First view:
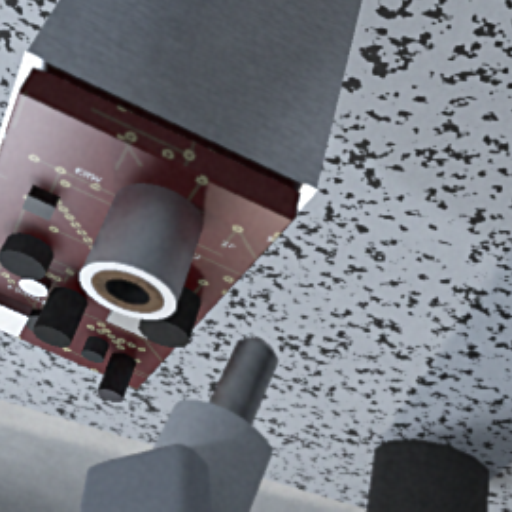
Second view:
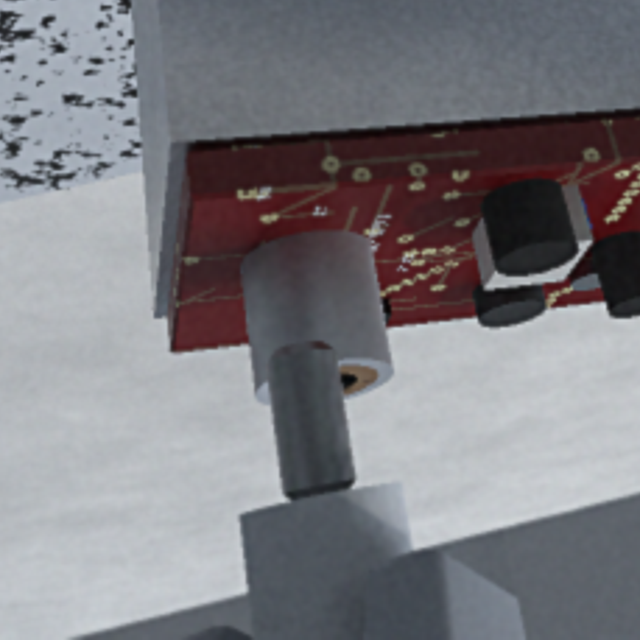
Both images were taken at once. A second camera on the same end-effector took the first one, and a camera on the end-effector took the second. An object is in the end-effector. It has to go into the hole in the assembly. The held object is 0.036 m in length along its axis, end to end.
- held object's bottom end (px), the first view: [259, 347]
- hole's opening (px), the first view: [127, 291]
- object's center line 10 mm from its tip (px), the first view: [225, 423]
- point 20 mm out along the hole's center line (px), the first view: [63, 454]
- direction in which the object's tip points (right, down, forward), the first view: [0.39, -0.62, 0.68]
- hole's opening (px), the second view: [325, 384]
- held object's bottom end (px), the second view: [299, 346]
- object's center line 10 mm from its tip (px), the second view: [319, 484]
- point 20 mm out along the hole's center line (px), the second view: [361, 631]
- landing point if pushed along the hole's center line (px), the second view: [296, 322]
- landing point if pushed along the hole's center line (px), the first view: [263, 332]
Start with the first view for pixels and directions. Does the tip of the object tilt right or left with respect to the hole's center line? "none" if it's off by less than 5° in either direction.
right
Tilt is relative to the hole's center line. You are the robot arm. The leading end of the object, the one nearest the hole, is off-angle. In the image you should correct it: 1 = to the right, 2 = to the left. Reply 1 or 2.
2
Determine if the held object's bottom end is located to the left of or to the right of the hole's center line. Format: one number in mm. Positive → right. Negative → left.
+17.4
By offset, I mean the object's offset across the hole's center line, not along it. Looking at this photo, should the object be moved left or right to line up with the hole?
It should be moved left.
